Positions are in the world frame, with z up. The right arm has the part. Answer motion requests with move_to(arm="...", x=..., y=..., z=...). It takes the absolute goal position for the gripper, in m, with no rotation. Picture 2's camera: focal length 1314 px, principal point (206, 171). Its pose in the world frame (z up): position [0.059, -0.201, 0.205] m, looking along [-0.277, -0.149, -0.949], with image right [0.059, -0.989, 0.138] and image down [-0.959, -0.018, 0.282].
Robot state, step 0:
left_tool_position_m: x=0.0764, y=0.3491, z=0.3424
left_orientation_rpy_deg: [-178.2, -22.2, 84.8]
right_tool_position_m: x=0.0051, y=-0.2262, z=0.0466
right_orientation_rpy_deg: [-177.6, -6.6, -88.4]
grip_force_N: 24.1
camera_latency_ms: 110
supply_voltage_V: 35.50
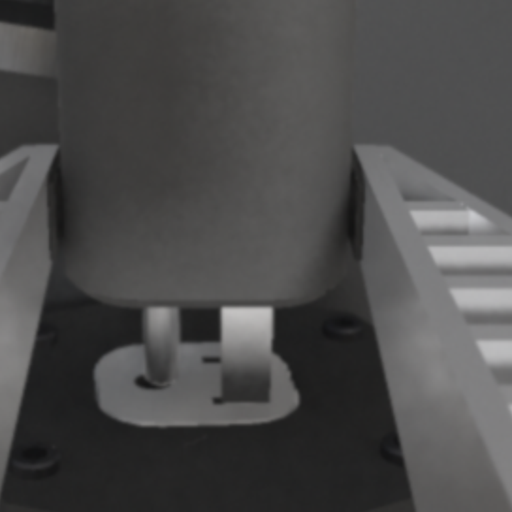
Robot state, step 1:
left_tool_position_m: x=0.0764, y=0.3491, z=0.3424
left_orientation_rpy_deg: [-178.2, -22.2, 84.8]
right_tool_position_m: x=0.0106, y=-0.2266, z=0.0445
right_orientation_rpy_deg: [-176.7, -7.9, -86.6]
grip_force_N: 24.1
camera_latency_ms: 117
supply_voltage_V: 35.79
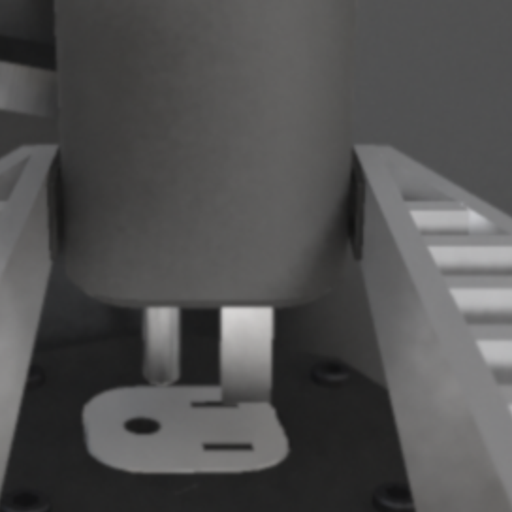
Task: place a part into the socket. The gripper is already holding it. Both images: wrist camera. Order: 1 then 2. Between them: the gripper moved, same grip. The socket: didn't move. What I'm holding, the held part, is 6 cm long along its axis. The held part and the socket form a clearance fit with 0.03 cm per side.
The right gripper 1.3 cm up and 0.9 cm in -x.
move_to(arm="right", x=0.0016, y=-0.2266, z=0.0575)

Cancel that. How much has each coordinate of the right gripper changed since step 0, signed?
x=0.0055, y=-0.0004, z=-0.0021
